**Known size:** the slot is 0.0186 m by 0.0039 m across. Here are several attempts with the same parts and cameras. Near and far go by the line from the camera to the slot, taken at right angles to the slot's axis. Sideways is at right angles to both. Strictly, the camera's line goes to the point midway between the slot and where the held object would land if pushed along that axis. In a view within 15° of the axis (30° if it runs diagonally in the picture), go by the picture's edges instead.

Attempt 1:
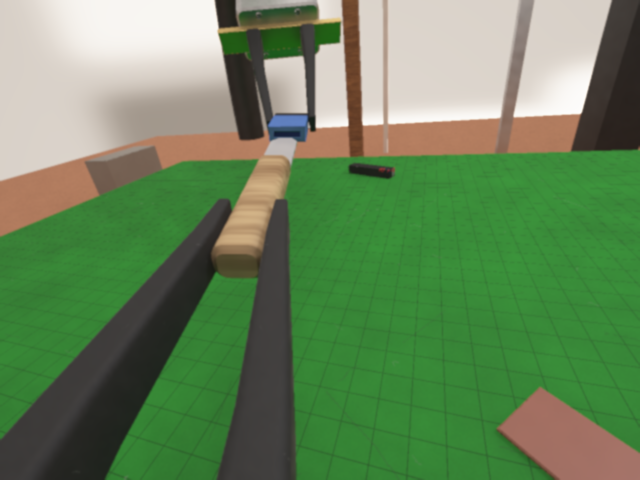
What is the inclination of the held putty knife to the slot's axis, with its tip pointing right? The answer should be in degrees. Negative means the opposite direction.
0.0
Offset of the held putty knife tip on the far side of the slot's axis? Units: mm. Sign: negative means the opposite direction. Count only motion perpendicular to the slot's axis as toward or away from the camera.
0.0
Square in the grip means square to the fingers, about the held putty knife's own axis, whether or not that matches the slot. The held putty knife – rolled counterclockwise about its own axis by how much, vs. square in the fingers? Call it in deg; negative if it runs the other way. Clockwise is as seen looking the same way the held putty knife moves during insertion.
0.0
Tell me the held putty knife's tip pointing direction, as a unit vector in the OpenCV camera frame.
[0.02, -0.56, 0.83]

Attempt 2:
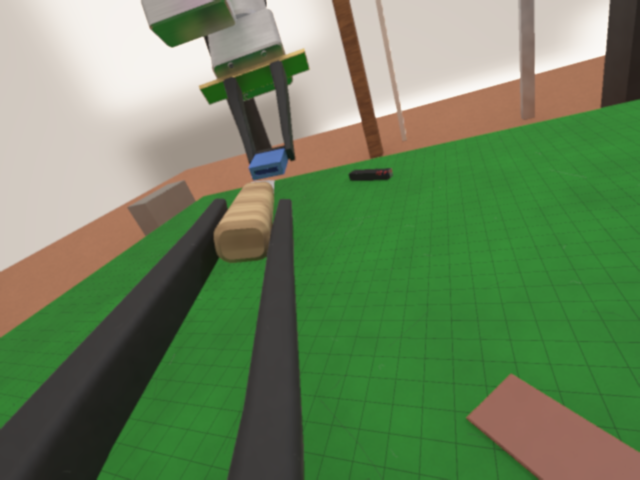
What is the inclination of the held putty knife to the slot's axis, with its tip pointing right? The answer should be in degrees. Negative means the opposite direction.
-0.6
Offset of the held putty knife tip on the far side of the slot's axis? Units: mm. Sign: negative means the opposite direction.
-3.0
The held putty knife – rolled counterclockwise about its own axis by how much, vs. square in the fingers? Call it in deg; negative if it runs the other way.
3.1
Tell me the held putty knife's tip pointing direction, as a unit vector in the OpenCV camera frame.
[-0.12, -0.31, 0.94]
